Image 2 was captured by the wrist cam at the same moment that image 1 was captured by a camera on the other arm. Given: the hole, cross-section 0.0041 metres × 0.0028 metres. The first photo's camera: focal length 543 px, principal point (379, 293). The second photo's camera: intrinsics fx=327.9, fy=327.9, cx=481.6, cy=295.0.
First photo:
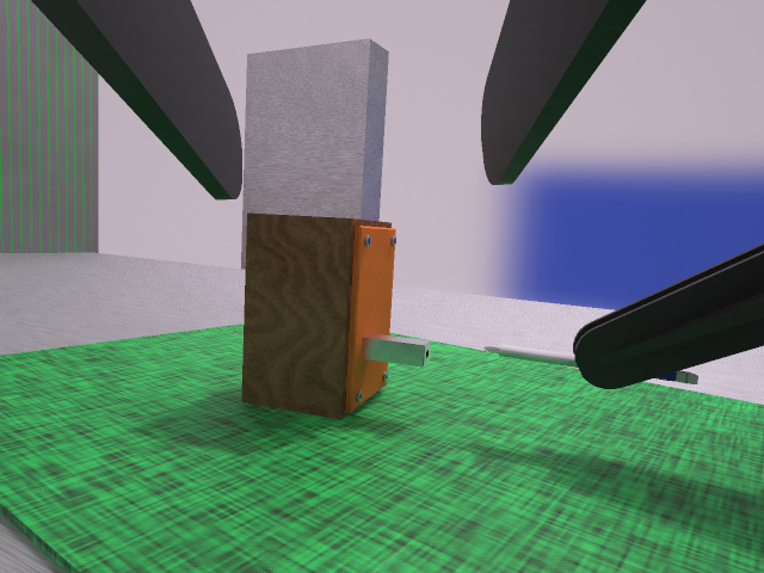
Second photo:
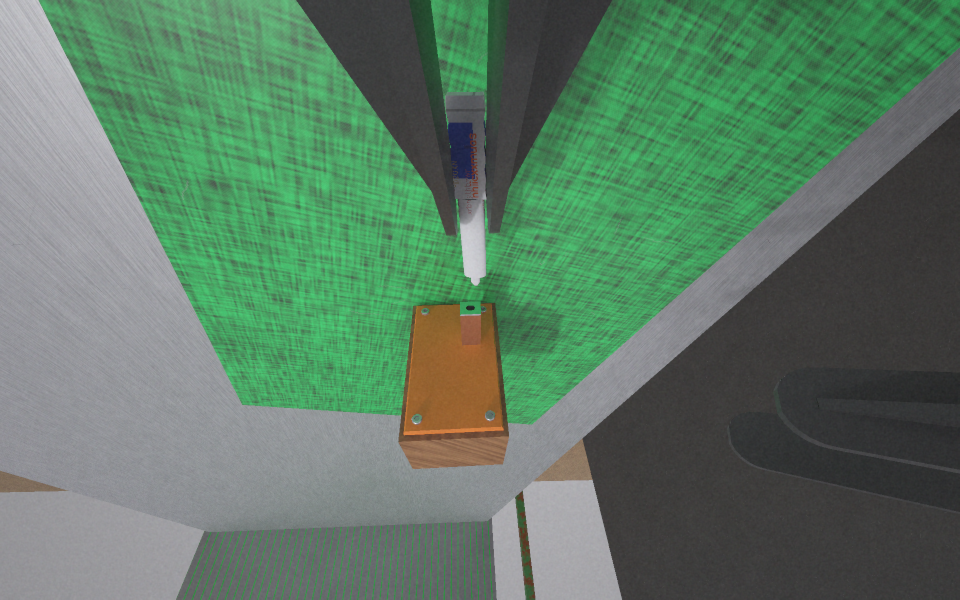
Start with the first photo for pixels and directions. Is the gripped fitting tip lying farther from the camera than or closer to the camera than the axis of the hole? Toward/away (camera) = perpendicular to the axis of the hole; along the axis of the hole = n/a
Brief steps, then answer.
The first photo: tip at (484, 347), hole at (427, 353)
The second photo: tip at (475, 284), hole at (470, 307)
Let g be the gap along the axis, d the offset away from the first photo's camera, and s the offset downward in the first photo
s ≈ -4.9 mm
In the first photo it looks 20.3 mm out along the axis: 0.97 g + 0.23 d = 20.3
In the second photo it looks 2.4 mm across the axis (right is positive): -0.98 d + 0.2 s = 2.4
Solving: g = 21.7 mm, d = -3.4 mm
Final answer: Closer

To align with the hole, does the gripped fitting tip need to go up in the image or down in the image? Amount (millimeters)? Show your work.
Tip at (484, 347), hole at (427, 353)
Gap along the axis ≈ 21.7 mm
Pushed straight in, it lands at (426, 340)
Its miss has a component of 13.0 px up in the image
Scale that way ≈ 2.64 px/mm
Offset = 13.0 / 2.64 = 4.9 mm
Final answer: Down, 4.9 mm

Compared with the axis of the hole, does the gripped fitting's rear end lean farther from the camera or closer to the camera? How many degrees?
Farther, 3°
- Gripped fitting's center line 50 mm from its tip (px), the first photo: (633, 369)
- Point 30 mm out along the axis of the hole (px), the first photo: (507, 364)
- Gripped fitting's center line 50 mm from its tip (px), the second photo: (469, 164)
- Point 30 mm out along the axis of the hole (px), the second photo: (469, 260)
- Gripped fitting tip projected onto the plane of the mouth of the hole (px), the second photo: (475, 317)

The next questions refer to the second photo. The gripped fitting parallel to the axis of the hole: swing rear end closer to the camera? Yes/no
Yes

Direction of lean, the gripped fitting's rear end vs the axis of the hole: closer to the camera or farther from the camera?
Farther

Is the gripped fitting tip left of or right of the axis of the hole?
Right

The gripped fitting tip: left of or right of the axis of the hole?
Right
